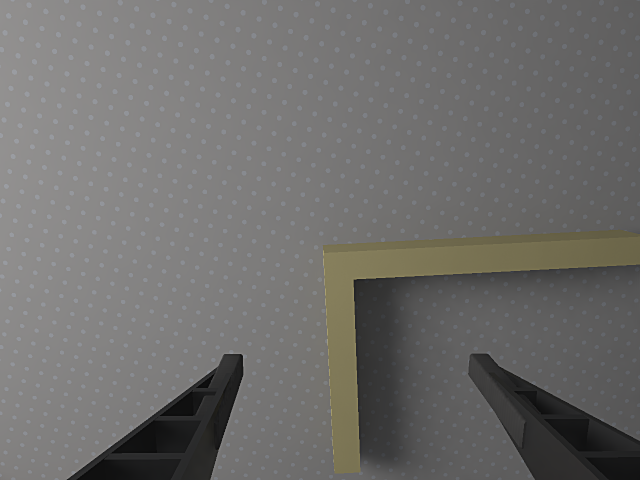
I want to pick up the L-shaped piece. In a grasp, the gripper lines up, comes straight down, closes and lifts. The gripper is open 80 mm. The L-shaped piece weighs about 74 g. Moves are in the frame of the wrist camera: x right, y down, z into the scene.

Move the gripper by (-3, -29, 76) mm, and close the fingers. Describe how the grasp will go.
A finger hits the L-shaped piece on the way in.

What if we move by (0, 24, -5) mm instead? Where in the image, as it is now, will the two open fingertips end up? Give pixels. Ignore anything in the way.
(240, 440) and (473, 439)

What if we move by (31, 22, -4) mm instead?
(331, 433) and (562, 432)

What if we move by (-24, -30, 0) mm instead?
(176, 280) and (402, 281)

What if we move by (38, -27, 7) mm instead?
(350, 286) and (564, 286)
